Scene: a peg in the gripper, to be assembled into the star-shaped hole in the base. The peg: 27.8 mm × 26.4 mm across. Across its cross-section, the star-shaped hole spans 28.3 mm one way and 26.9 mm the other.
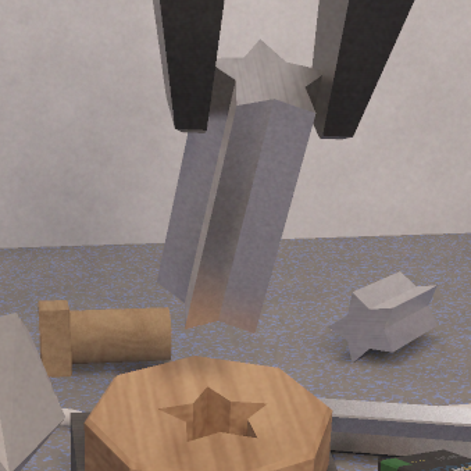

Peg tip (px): (214, 298)
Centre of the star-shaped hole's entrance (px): (215, 415)
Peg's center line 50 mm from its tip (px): (255, 132)
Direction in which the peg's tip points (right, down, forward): [-0.22, 0.71, 0.67]
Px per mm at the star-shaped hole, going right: 4.0
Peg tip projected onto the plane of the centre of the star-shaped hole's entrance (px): (211, 408)
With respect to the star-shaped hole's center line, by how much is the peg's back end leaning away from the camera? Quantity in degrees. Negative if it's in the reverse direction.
-15.6
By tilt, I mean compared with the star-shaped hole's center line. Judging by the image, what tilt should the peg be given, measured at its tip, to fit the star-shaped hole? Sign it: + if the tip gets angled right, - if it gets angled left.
9.2°
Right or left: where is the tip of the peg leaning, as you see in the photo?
left
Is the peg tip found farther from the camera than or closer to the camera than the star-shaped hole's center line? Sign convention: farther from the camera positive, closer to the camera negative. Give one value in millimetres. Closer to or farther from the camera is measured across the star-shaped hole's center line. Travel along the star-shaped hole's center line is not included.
3
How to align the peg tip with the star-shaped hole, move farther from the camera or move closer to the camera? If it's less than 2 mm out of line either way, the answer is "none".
Closer
